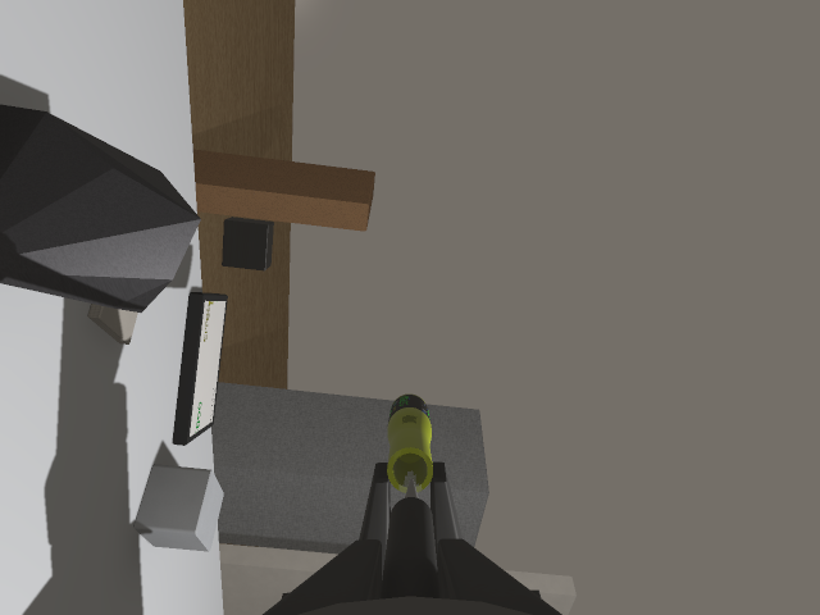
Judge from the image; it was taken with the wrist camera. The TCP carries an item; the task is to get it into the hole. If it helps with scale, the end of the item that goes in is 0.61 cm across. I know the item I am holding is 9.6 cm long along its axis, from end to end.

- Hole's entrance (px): [410, 470]
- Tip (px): [411, 480]
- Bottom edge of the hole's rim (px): [410, 487]
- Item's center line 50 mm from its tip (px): [411, 535]
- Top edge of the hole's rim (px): [410, 453]
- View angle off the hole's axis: 14°
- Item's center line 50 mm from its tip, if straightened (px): [413, 539]
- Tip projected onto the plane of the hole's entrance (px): [411, 458]

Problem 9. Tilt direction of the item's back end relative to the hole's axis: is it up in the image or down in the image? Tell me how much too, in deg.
Up, 1°

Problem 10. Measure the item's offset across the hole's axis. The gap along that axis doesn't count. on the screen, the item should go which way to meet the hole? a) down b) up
a

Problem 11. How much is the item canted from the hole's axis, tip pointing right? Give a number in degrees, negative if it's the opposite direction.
1
